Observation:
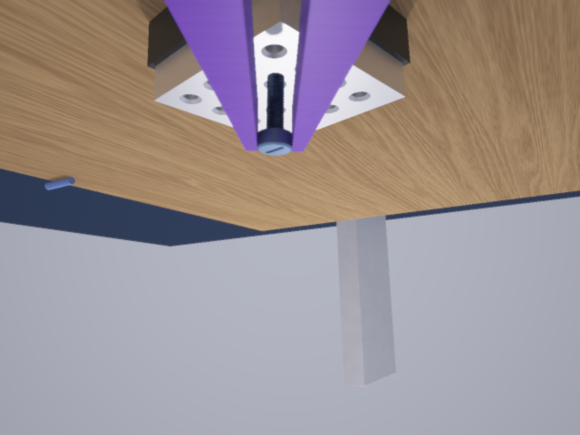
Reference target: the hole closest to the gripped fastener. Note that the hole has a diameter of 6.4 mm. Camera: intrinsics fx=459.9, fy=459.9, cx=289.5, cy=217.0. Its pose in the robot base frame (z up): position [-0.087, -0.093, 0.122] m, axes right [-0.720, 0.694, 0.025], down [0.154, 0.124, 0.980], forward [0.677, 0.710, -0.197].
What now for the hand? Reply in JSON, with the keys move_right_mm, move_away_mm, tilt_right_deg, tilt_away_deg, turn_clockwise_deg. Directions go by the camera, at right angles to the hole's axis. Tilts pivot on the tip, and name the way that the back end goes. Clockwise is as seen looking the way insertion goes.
{"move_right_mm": -0.4, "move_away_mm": 1.1, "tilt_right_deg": 2, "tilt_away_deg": 0, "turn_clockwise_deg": 0}

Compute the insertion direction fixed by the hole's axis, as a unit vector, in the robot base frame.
[0.00, 0.00, -1.00]

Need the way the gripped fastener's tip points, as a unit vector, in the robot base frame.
[-0.03, 0.02, -1.00]

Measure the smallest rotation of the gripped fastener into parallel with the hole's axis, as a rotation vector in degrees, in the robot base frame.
[-1, -2, 0]

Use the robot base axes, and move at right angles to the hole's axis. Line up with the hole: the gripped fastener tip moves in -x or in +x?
+x

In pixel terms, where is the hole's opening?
[274, 51]

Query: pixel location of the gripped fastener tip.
[275, 76]

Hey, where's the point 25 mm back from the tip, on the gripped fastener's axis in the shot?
[274, 148]

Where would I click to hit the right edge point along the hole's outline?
[283, 51]

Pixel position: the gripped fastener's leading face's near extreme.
[275, 72]

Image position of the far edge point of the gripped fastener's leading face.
[275, 80]

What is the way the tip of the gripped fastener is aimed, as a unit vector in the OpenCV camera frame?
[0.01, -0.98, 0.19]

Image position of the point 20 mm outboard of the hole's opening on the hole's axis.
[275, 106]

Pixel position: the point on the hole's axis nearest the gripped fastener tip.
[274, 78]

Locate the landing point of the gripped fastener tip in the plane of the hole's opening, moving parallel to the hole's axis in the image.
[275, 49]
